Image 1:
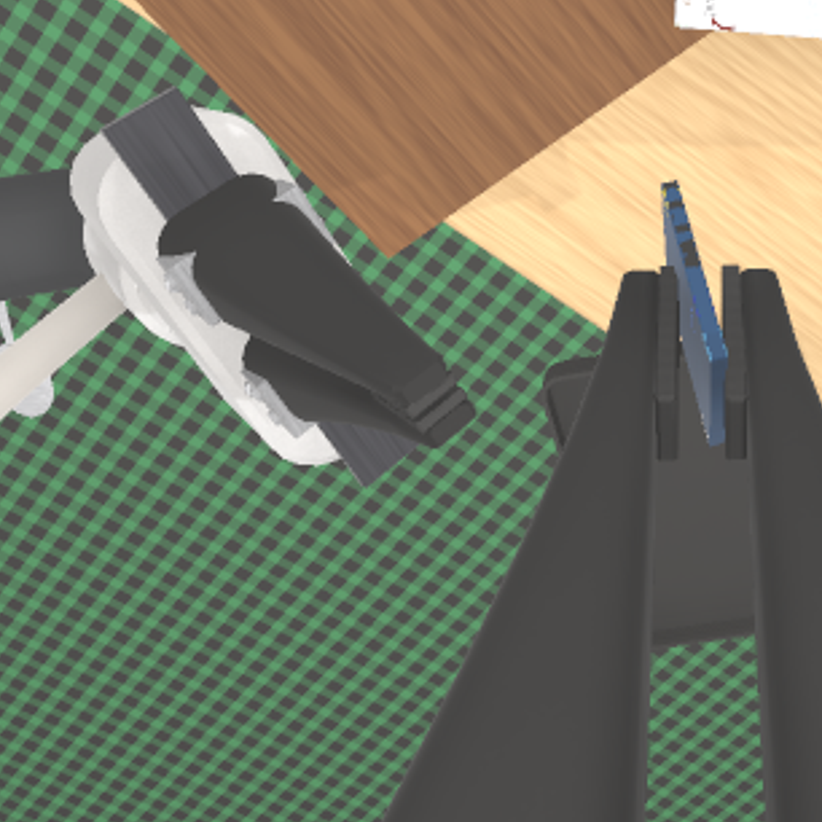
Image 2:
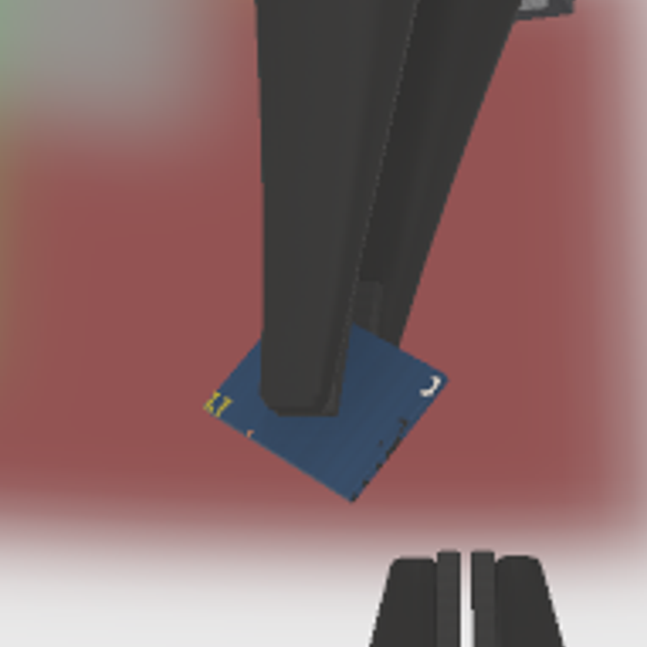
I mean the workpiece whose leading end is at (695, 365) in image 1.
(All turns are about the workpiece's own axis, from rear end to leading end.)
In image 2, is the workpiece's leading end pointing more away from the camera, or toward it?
Toward

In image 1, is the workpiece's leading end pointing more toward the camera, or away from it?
Away

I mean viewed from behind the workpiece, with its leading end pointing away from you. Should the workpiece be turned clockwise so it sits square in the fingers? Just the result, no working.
Yes
